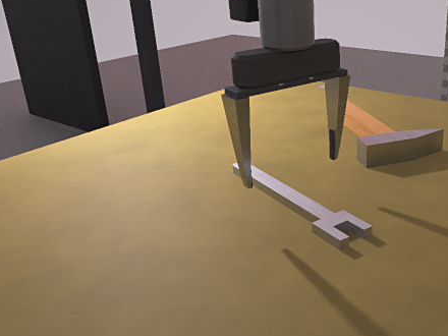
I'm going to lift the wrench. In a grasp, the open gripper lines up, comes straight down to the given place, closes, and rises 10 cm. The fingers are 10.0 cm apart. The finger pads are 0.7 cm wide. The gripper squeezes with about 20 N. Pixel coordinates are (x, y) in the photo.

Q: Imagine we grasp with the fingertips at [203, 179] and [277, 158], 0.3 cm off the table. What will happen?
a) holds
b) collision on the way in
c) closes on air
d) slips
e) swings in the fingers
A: e
